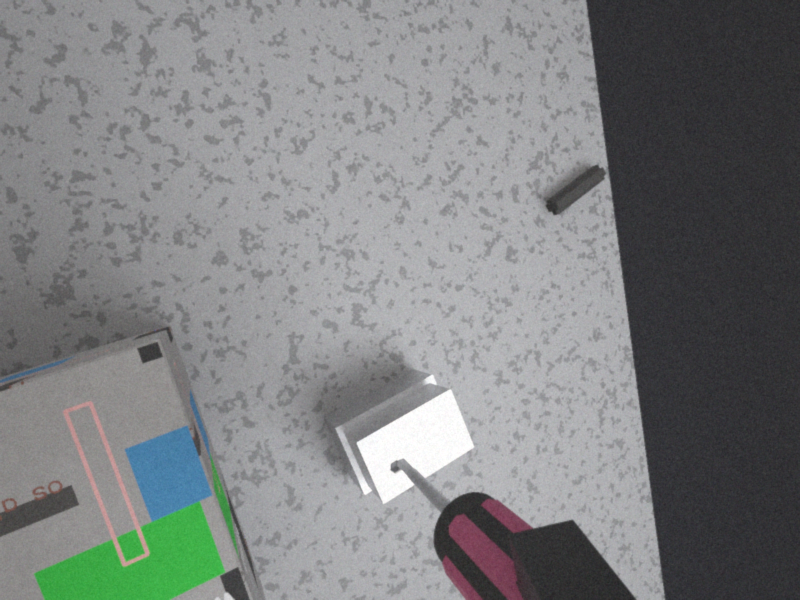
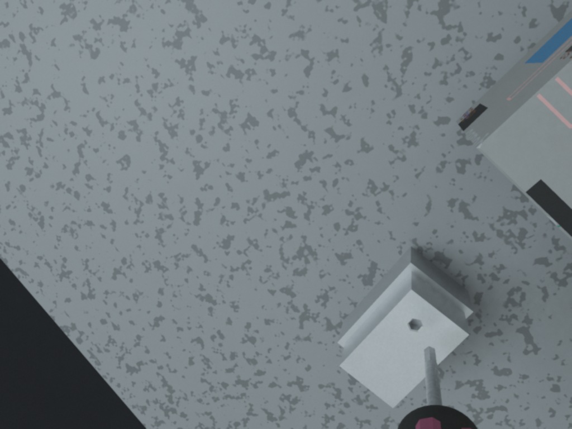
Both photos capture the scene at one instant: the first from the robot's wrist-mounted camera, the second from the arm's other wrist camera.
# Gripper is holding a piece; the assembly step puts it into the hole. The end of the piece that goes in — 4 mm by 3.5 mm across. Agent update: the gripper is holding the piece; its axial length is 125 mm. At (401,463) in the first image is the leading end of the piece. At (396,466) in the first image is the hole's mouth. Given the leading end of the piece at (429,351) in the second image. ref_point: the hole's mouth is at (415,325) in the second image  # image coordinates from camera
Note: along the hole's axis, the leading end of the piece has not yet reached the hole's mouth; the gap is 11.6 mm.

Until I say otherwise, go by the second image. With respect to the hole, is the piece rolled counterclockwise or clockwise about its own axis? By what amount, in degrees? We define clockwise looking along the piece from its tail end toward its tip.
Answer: Clockwise, 12°
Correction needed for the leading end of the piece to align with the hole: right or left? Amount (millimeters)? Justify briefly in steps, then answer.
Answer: Tip at (429,351), hole at (415,325)
Gap along the axis ≈ 11.6 mm
Pushed straight in, it lands at (428,334)
Its miss has a component of 13.2 px right
Scale that way ≈ 2.94 px/mm
Offset = 13.2 / 2.94 = 4.5 mm
=> Left, 4.5 mm
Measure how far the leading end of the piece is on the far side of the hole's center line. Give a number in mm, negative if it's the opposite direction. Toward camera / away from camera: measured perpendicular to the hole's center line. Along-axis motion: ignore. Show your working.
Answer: The second image: tip at (429,351), hole at (415,325)
The first image: tip at (401,463), hole at (396,466)
Let g be the gap along the axis, d the offset away from the second image's camera, and s the offset to the right in the second image
s ≈ 4.5 mm
In the second image it looks 8.3 mm out along the axis: 0.44 g + 0.9 d - 0.02 s = 8.3
In the first image it looks 0.7 mm out along the axis: 0.47 g - 0.25 d - 0.84 s = 0.7
Solving: g = 11.5 mm, d = 3.7 mm
=> 3.7
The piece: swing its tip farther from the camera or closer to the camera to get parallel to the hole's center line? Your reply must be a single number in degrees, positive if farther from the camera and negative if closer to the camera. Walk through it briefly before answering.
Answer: If it were straight, the piece would be seen about 29° from end-on
It's seen about 26° from end-on
Its tail end leans 29 - 26 = 3° closer to the camera, so its tip points farther from the camera
=> -3
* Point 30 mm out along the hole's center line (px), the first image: (431,496)
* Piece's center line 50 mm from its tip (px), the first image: (470,532)
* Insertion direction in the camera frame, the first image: [-0.38, 0.00, 0.93]
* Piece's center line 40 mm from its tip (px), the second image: (436,420)
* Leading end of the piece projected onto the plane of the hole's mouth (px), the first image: (389,453)
